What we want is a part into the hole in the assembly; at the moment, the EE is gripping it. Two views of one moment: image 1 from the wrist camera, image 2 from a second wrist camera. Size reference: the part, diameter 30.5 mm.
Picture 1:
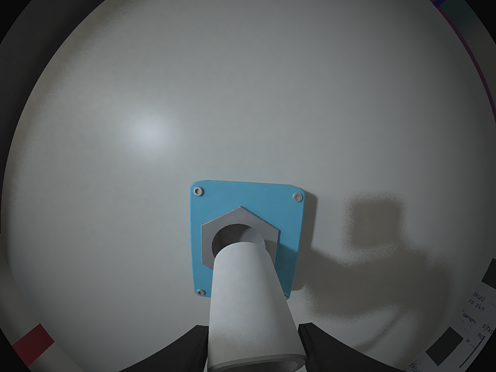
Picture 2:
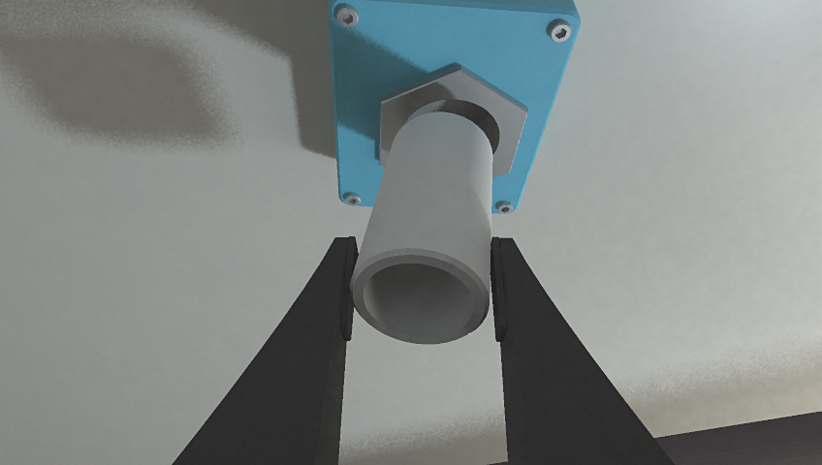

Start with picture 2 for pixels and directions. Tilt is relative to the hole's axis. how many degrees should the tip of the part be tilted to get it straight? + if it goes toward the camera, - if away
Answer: +10°
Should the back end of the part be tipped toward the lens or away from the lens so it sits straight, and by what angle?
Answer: Away from the lens, 10°
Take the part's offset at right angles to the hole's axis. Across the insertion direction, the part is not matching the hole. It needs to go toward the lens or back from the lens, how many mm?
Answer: Back from the lens, 4.2 mm.
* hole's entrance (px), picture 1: x=238, y=249
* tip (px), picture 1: x=242, y=265
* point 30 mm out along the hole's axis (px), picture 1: x=233, y=277
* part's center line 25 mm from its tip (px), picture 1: x=247, y=301
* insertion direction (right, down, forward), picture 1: [0.02, -0.08, 1.00]
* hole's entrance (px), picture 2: x=449, y=140
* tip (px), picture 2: x=441, y=158
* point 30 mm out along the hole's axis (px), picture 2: x=453, y=210
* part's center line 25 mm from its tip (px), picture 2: x=433, y=209
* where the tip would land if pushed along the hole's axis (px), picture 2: x=440, y=130
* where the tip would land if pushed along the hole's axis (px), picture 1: x=243, y=255
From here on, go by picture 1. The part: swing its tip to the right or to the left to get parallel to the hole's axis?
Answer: right
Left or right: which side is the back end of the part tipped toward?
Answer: Right
